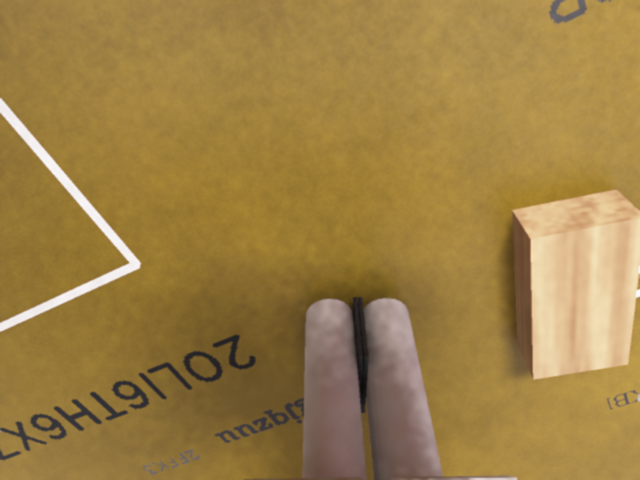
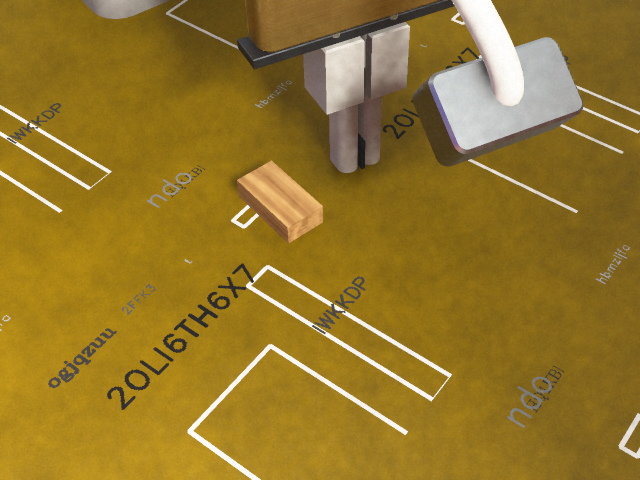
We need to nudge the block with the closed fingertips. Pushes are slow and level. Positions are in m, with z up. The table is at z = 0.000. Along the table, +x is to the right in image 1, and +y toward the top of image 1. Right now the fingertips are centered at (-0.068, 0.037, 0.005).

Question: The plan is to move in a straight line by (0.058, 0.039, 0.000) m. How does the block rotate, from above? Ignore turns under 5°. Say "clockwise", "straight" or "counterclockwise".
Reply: clockwise

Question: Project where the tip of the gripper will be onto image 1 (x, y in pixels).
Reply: (606, 199)

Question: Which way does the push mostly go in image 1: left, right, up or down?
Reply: right

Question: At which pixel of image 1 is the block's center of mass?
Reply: (572, 290)
